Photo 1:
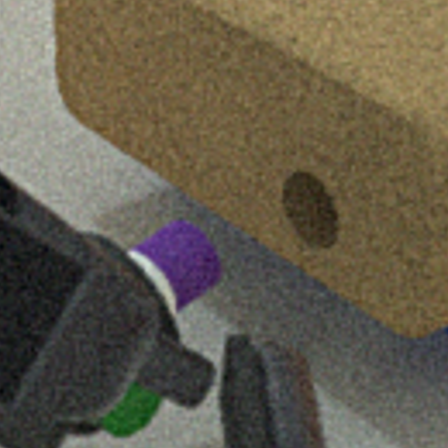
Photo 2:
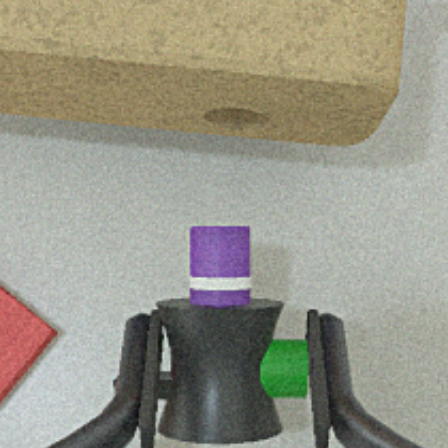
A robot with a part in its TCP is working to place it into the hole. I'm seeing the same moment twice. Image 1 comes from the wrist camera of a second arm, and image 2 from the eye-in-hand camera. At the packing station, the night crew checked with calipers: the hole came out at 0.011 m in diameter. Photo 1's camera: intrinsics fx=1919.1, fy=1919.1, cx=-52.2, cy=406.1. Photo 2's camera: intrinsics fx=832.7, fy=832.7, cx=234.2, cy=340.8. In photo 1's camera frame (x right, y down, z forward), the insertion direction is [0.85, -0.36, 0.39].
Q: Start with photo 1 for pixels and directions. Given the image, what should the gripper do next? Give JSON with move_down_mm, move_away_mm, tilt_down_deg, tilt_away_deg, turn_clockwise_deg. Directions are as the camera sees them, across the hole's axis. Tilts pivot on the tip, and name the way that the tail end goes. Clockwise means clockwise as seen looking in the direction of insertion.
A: {"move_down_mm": 0.9, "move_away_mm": -0.8, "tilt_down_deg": -12, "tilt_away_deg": -3, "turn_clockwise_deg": 0}
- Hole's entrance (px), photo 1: [309, 211]
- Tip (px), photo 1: [195, 251]
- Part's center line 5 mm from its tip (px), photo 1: [166, 273]
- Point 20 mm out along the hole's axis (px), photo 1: [185, 263]
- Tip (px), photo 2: [220, 226]
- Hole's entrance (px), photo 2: [237, 119]
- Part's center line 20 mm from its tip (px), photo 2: [220, 350]
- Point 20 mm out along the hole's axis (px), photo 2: [226, 242]
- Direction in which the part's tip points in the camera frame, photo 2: [0.00, -0.99, -0.14]
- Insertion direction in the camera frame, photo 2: [0.09, -0.99, 0.05]
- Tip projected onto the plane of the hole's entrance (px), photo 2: [230, 118]
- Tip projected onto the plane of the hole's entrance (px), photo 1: [304, 206]
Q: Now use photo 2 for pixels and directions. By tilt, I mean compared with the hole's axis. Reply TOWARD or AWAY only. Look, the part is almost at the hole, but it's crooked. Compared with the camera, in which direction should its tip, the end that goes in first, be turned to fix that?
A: AWAY
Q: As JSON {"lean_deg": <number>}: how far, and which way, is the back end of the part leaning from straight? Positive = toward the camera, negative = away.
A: {"lean_deg": -11}
